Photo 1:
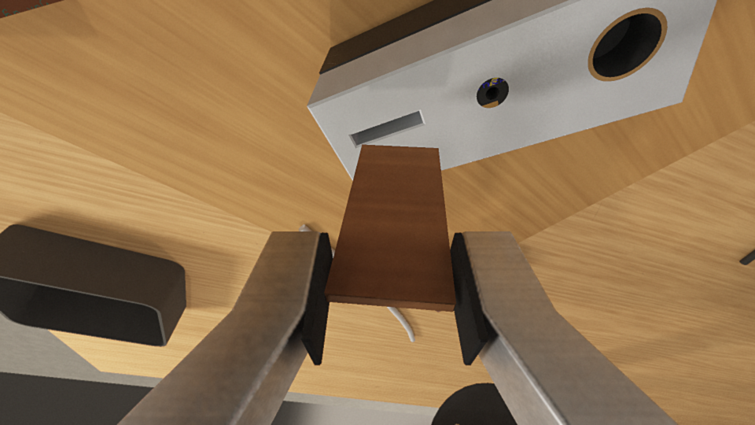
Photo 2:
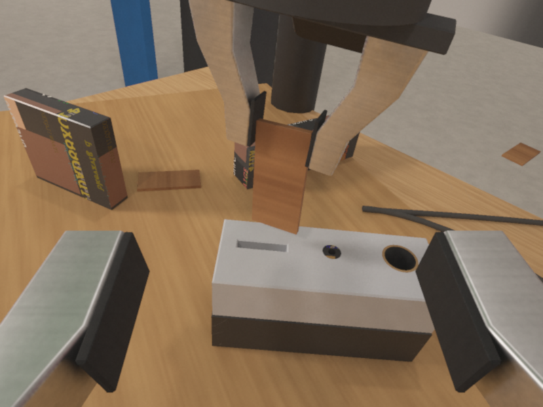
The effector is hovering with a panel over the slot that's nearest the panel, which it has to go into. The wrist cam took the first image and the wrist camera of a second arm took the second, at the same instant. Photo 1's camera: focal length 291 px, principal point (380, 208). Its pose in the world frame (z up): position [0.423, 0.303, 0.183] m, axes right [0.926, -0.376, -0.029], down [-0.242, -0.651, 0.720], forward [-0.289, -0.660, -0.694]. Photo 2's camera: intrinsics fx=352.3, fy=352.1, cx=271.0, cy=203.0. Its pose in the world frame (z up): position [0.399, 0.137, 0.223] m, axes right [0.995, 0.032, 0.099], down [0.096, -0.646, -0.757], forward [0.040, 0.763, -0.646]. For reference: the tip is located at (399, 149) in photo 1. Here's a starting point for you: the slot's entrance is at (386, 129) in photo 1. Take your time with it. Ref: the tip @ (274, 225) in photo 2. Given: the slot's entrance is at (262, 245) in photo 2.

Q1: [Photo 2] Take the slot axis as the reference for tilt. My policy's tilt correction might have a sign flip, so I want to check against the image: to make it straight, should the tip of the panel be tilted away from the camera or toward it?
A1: The tip should be tilted away from the camera.

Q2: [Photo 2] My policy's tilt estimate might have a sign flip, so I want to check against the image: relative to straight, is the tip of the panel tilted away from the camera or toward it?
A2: The tip is tilted toward the camera.

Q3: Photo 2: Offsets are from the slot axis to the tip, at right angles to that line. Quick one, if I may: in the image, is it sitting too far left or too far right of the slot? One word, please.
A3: right

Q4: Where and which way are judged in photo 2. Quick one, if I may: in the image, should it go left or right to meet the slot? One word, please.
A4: left

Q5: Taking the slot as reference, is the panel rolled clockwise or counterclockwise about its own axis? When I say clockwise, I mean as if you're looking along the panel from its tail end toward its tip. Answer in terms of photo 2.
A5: clockwise

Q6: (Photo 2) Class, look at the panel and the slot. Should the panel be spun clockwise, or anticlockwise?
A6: anticlockwise

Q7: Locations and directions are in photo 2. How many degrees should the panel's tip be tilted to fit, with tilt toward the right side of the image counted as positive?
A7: -2.1°

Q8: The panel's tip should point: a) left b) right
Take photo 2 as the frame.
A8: a
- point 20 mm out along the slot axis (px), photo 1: (385, 166)
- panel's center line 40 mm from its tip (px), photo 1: (392, 257)
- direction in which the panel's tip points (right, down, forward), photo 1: [0.08, -0.68, 0.73]
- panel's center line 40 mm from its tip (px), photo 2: (282, 148)
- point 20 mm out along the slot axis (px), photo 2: (266, 215)
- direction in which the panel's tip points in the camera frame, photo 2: [-0.07, 0.80, 0.59]
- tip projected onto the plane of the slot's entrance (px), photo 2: (271, 246)
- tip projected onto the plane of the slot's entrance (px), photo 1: (399, 125)

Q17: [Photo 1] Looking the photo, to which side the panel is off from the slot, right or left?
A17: Right

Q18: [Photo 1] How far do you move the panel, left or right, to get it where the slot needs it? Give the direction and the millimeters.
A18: 4.3 mm left
